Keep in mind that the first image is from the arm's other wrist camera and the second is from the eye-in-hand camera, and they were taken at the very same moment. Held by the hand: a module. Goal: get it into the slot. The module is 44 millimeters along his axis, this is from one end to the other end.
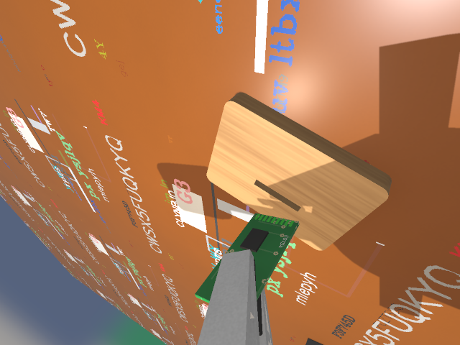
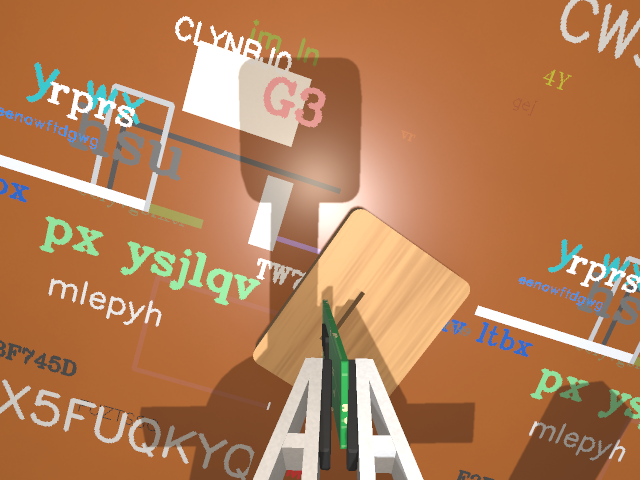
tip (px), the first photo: (276,218)
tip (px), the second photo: (324,329)
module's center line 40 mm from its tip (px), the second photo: (341,395)
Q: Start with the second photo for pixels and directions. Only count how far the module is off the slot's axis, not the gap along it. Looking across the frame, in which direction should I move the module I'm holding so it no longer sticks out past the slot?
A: To the right.
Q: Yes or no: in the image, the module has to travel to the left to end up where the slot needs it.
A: No
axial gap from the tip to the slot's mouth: 7.4 mm
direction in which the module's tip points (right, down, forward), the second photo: [-0.09, -0.16, 0.98]
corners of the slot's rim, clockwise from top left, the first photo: (256,179), (301,207), (297,211), (253,184)
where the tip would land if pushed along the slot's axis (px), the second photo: (324,321)
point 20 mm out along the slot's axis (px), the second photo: (346,339)
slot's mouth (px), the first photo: (277,195)
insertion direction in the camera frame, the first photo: [0.50, -0.60, 0.62]
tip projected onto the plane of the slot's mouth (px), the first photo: (283,206)
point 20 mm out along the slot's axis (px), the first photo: (256,228)
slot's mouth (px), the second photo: (342,316)
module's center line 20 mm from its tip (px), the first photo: (254,252)
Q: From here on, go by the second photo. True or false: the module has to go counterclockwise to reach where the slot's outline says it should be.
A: False.
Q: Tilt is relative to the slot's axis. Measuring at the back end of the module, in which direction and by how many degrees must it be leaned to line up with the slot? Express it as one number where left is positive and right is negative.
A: +4°
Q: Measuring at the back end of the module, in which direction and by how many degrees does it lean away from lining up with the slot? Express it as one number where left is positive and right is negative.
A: -4°
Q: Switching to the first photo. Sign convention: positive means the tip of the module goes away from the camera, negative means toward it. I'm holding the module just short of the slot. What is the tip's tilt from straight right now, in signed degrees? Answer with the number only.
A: 3
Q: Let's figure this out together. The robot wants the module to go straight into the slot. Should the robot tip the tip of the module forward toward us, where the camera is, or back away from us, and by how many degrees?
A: Forward toward us, 3 degrees.
